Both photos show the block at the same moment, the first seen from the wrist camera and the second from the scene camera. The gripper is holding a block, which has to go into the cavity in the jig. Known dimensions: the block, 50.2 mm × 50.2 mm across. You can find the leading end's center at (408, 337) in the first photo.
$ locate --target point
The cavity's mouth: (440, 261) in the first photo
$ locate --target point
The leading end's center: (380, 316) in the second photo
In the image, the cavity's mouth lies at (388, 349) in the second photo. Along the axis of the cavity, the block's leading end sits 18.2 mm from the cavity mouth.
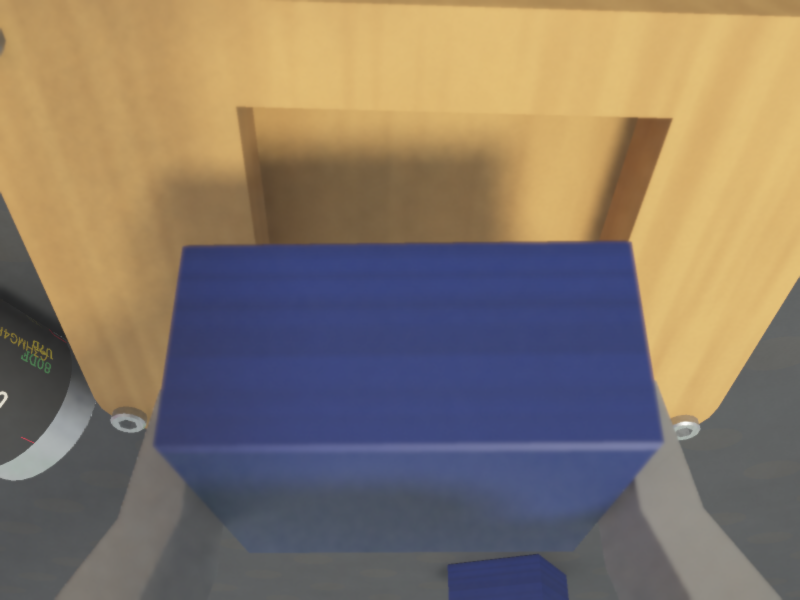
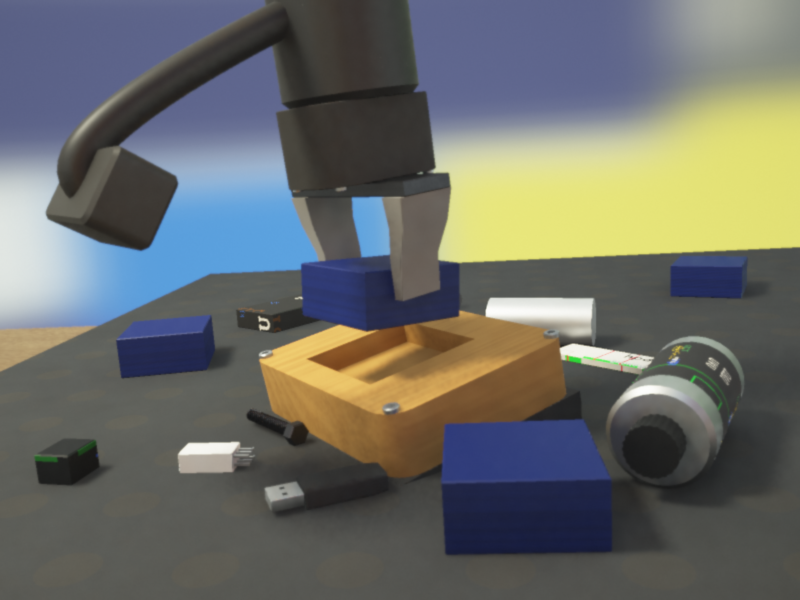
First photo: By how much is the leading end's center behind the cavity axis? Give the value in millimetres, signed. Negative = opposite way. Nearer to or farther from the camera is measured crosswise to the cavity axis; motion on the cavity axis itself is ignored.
-4.4

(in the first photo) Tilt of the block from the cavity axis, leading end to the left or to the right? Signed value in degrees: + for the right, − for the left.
0.8

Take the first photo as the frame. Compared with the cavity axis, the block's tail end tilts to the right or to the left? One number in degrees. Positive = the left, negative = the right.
0.8

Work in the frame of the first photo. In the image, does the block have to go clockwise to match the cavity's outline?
Yes.

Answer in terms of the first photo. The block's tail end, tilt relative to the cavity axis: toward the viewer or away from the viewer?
away

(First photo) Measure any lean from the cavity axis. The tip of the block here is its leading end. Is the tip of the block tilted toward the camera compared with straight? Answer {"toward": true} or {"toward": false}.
{"toward": true}
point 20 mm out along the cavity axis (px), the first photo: (445, 365)
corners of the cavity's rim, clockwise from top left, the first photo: (235, 106), (673, 118), (582, 369), (272, 364)
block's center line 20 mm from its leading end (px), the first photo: (409, 479)
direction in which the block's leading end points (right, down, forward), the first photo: [0.00, -0.88, 0.48]
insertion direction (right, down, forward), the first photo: [-0.01, -0.76, 0.65]
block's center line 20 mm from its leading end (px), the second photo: (379, 272)
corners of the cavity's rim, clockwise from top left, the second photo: (305, 358), (403, 320), (475, 338), (370, 384)
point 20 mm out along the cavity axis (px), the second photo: (380, 308)
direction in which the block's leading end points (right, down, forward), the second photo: [0.02, 0.99, 0.16]
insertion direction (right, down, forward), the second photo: [0.19, 0.94, 0.27]
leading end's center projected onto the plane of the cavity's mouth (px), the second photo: (387, 354)
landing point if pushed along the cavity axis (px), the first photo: (406, 243)

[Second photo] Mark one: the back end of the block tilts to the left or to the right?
right

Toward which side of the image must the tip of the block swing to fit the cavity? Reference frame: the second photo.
Right
